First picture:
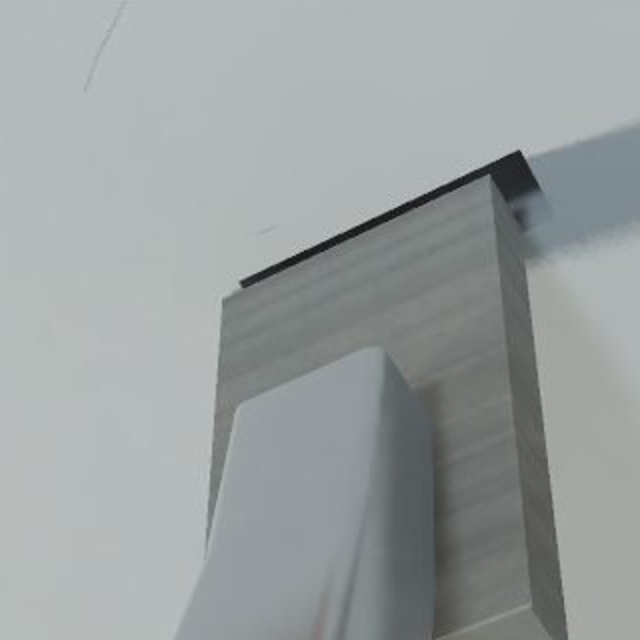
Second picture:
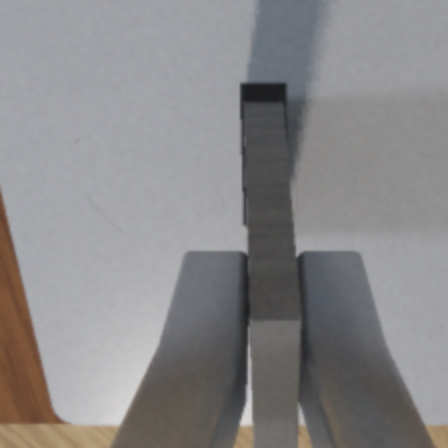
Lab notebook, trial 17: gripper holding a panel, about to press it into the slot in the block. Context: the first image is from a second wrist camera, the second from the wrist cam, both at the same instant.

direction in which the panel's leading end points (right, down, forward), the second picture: [-0.05, -0.72, 0.70]
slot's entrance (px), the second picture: (264, 158)
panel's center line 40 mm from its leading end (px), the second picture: (273, 352)
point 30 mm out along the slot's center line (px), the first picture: (396, 489)
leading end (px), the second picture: (263, 172)
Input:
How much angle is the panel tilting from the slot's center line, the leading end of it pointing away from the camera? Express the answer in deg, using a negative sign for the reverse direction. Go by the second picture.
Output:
0
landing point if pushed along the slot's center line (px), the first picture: (369, 261)
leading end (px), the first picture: (369, 262)
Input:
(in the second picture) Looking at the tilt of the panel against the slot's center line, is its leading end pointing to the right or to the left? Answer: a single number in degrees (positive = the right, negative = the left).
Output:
-2
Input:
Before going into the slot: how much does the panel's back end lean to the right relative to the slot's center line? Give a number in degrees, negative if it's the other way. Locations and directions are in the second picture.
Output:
2
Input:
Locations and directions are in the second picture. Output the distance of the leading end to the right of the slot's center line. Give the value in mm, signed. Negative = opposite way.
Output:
0
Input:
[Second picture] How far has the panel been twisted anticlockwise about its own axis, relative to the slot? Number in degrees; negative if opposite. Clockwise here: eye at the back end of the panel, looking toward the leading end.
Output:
0
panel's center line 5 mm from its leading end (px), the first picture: (370, 299)
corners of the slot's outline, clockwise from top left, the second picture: (239, 82), (287, 82), (285, 226), (243, 226)
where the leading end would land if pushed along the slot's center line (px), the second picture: (263, 171)
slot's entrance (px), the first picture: (395, 249)
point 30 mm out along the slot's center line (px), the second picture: (262, 285)
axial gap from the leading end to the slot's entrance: 0 mm
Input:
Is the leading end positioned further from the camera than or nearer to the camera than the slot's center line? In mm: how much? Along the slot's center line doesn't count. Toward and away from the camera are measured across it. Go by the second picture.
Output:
further, 2 mm
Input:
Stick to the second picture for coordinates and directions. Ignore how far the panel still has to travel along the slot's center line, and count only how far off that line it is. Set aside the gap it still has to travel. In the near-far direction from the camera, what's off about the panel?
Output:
It's too far from the camera.
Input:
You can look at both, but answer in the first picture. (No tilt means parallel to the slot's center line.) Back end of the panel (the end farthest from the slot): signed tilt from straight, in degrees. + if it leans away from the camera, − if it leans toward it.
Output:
2°
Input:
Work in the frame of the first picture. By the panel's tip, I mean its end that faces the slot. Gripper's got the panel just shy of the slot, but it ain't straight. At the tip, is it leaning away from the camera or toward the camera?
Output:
Toward
